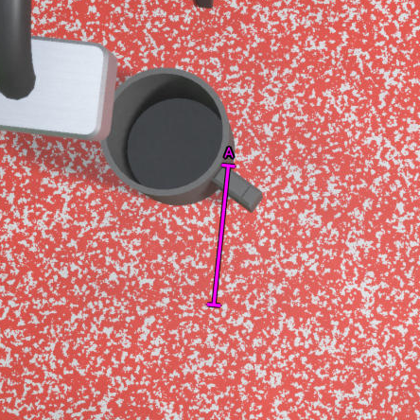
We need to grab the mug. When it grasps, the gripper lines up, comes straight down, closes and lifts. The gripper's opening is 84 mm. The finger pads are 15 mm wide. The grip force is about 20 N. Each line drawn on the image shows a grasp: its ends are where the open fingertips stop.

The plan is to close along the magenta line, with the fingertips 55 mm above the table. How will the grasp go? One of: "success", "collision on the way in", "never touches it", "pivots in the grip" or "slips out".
collision on the way in
